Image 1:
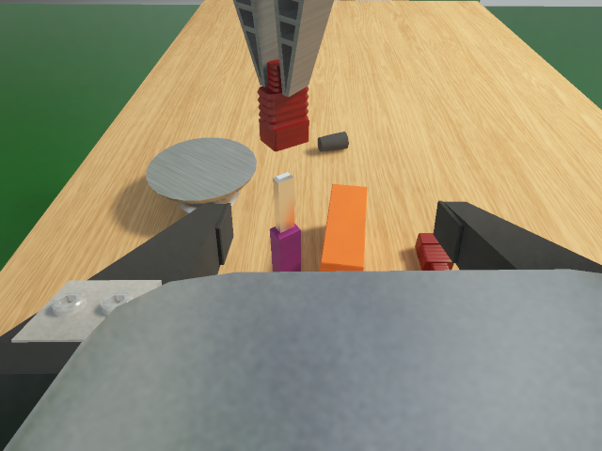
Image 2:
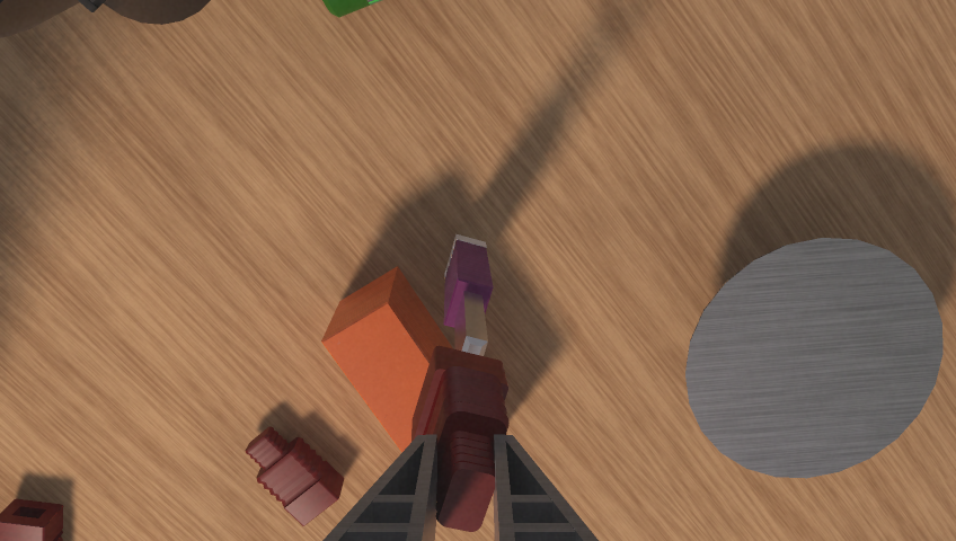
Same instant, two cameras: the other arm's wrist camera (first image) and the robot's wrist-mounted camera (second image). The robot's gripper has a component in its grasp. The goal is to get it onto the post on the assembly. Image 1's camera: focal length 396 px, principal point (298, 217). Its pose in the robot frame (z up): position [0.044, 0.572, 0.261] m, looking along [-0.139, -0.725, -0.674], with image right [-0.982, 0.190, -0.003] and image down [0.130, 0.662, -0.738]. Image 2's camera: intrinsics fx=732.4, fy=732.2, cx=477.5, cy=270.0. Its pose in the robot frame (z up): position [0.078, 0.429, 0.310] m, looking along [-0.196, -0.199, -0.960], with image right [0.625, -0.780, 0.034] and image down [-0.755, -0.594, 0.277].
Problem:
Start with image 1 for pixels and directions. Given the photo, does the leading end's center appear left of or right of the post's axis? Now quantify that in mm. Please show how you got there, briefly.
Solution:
Leading end at (284, 140), post at (283, 175)
Gap along the axis ≈ 28.3 mm
Pushed straight on, it lands at (285, 180)
Its miss has a component of 2.0 px right
Scale that way ≈ 1.61 px/mm
Offset = 2.0 / 1.61 = 1.2 mm
So: 1.2 mm right
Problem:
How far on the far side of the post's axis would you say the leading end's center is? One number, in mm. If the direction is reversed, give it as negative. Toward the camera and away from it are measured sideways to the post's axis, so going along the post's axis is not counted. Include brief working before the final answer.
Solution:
Image 1: leading end at (284, 140), post at (283, 175)
Image 2: leading end at (456, 392), post at (471, 358)
Let g be the gap along the axis, d the offset away from image 1's camera, and s the offset to the right in image 1
s ≈ 1.3 mm
In image 1 it looks 19.7 mm out along the axis: 0.81 g + 0.59 d = 19.7
In image 2 it looks -4.3 mm across the axis (right is positive): 0.64 d - 0.77 s = -4.3
Solving: g = 28.1 mm, d = -5.2 mm
So: -5.2
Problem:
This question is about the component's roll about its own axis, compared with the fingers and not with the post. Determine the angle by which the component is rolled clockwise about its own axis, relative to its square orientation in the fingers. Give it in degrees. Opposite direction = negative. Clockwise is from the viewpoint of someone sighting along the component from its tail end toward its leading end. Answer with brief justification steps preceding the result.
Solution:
Across its leading end, its midline runs from (266, 145) to (301, 135)
Square in the fingers, that would run from (270, 148) to (297, 133)
So it's rolled about 17° clockwise
So: 17
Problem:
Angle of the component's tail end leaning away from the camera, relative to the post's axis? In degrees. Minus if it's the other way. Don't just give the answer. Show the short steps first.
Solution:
If it were straight, the component would be seen about 59° from end-on
It's seen about 62° from end-on
Its tail end leans 62 - 59 = 3° farther from the camera, so its leading end points closer to the camera
So: 3
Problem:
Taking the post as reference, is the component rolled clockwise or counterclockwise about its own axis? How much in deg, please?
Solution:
0°
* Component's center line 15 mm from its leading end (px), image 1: (283, 115)
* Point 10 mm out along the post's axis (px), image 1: (282, 162)
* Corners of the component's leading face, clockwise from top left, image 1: (259, 139), (292, 129), (309, 141), (274, 152)
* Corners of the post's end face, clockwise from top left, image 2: (469, 343), (481, 346), (473, 373), (461, 370)
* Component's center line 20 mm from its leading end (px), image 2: (461, 435)
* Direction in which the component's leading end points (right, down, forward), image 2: [-0.07, -0.33, 0.94]
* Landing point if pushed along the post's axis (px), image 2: (456, 349)
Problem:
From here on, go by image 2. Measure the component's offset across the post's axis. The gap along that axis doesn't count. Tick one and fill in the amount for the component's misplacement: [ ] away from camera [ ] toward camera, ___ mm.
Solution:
Toward camera, 3.1 mm
